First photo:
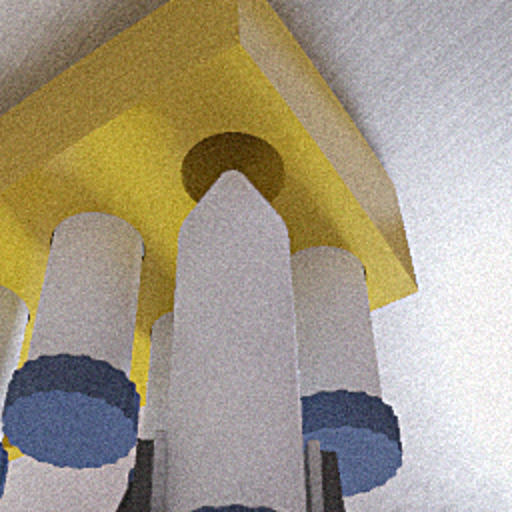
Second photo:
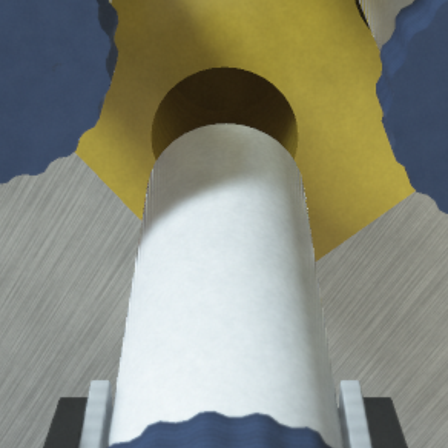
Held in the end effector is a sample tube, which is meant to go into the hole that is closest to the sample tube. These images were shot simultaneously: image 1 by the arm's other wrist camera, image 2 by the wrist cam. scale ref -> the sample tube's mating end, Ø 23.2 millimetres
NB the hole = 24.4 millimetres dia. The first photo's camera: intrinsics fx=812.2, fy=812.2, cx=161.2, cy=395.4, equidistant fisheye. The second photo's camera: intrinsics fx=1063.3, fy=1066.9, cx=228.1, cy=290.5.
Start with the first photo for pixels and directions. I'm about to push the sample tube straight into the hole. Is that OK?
Yes. It's lined up and straight, so push it straight in.
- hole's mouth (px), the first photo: (233, 174)
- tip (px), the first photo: (232, 180)
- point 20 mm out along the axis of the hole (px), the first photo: (233, 231)
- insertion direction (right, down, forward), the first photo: [0.06, -0.79, 0.60]
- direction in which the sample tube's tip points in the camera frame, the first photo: [0.05, -0.79, 0.61]
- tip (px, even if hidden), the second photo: (225, 144)
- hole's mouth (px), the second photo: (224, 138)
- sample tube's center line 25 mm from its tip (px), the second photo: (225, 210)
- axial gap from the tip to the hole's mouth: 2 mm
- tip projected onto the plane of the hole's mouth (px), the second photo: (225, 139)
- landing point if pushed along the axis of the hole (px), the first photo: (232, 174)
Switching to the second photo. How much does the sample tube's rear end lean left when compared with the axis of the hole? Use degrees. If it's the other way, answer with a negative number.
0
